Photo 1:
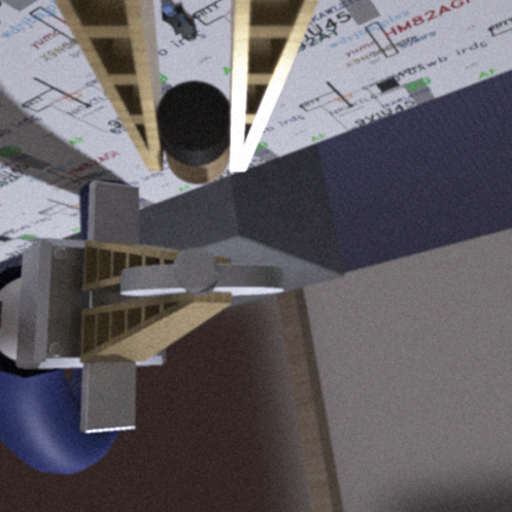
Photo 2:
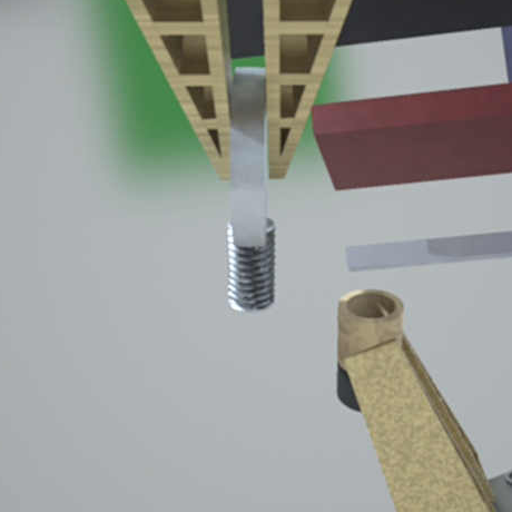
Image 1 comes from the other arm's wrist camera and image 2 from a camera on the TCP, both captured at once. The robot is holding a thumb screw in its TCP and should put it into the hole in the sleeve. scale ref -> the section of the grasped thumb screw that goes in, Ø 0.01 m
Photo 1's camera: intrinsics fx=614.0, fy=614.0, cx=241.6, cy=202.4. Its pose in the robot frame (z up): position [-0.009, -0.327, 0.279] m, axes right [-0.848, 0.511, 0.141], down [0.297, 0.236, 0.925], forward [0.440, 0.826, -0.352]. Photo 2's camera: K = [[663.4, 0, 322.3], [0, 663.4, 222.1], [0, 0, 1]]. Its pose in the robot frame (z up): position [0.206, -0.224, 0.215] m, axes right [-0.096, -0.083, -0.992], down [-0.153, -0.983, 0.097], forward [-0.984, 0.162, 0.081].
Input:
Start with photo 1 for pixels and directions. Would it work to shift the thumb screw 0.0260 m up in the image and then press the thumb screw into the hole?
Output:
Yes. It's already straight, so go ahead.
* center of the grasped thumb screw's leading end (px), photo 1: (194, 268)
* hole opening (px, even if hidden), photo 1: (198, 154)
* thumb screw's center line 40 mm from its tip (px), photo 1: (203, 283)
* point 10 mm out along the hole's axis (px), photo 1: (199, 167)
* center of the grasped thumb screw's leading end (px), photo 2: (252, 302)
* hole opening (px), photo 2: (370, 305)
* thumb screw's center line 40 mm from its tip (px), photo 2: (250, 118)
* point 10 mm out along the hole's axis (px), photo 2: (372, 264)
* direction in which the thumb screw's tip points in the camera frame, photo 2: [-0.03, 0.93, 0.37]
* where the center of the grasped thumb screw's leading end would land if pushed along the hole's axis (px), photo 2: (252, 311)
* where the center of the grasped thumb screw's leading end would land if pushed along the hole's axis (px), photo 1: (194, 267)
